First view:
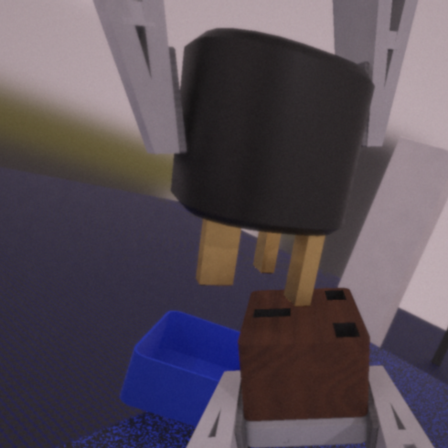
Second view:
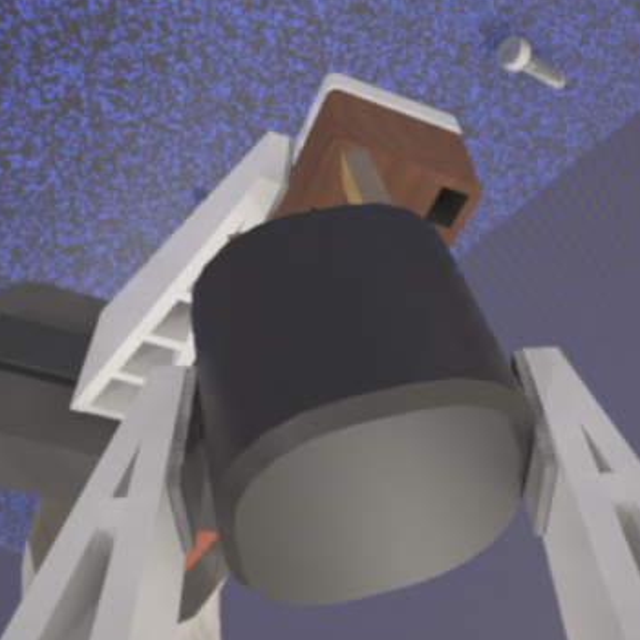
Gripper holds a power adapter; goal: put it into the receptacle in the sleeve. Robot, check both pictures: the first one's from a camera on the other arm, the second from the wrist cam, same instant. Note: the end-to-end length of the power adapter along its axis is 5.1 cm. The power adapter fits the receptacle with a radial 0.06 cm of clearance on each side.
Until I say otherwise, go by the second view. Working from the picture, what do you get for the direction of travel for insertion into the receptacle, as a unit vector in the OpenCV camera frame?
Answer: [-0.05, -0.53, 0.84]
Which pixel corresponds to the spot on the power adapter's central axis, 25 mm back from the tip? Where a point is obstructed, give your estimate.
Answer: x=333, y=344
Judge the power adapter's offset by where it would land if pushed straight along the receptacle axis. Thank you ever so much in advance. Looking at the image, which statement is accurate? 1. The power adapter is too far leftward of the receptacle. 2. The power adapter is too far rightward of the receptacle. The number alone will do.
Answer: 1
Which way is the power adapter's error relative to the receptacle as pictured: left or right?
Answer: Left
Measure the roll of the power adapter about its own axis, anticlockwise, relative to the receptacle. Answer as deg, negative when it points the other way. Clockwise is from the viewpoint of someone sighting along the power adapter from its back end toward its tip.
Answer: +25
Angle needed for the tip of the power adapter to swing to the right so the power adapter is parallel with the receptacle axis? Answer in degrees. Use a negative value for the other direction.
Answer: +11
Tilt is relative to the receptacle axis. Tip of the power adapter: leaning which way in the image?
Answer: Left
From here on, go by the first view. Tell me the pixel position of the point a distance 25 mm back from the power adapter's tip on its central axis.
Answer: x=259, y=183
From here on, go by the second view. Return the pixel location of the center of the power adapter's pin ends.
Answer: x=298, y=229
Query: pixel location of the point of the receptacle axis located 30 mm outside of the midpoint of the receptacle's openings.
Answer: x=384, y=363
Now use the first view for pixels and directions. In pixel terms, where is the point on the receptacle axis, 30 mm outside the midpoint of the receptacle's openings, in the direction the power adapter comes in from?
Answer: x=298, y=189
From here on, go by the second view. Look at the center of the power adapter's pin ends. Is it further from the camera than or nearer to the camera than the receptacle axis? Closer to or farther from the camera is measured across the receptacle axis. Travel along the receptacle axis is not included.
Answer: nearer
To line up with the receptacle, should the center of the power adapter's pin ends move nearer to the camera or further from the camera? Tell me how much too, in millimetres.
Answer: 8 mm further
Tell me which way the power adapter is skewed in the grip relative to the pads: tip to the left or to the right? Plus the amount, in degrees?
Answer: 12° left
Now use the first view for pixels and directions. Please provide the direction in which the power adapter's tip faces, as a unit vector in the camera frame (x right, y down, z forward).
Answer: [-0.19, 0.94, 0.29]
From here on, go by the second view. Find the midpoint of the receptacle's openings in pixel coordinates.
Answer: x=370, y=239
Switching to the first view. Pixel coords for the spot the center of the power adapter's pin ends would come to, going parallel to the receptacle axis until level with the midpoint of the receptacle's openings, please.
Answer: x=245, y=310
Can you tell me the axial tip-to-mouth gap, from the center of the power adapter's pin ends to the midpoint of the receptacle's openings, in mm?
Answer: 7
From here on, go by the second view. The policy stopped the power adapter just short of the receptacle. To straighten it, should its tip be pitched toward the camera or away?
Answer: Its tip should be pitched away from the camera.
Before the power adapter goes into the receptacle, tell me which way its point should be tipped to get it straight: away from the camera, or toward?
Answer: Away
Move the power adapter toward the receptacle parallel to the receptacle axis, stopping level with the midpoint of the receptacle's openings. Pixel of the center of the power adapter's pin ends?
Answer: x=298, y=205
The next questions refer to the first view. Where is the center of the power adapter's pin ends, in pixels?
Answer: x=243, y=284
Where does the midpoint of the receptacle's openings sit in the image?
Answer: x=302, y=311
